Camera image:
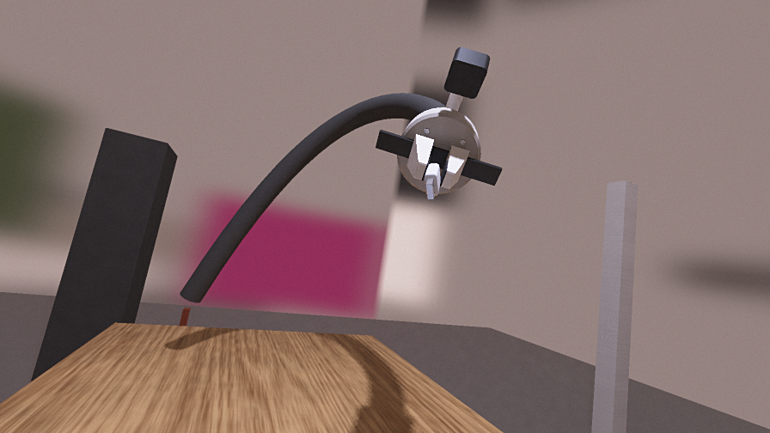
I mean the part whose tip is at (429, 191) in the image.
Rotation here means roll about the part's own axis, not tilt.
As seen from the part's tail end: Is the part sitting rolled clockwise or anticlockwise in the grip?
clockwise

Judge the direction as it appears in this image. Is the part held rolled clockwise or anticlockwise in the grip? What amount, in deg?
anticlockwise, 24 deg
